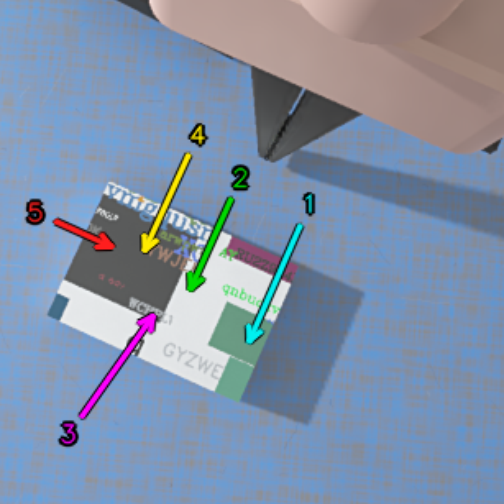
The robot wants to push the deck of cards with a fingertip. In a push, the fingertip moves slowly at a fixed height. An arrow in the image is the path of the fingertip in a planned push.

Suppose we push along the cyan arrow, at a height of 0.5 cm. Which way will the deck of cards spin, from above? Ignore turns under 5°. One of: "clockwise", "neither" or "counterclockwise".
clockwise
